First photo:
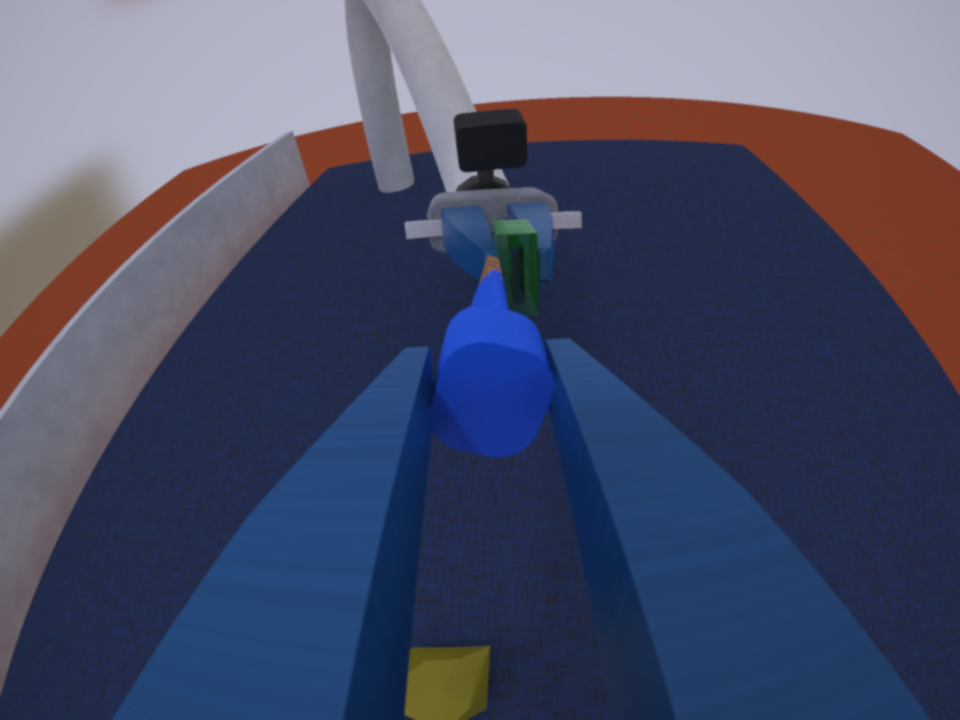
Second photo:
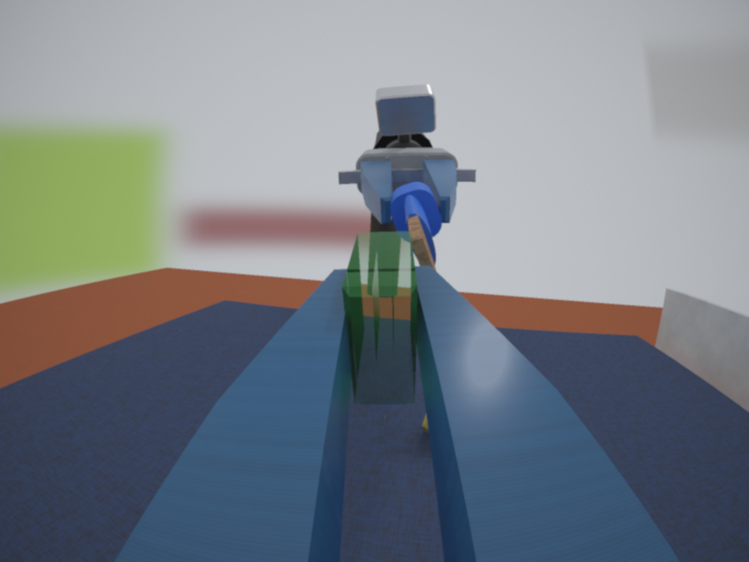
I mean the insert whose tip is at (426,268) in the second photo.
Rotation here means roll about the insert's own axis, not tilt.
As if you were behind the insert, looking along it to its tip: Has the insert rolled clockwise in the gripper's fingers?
Yes
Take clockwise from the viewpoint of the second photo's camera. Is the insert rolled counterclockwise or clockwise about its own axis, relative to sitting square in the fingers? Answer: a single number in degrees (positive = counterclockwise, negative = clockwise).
19
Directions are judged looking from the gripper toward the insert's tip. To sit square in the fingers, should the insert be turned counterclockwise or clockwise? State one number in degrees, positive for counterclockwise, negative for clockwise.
19
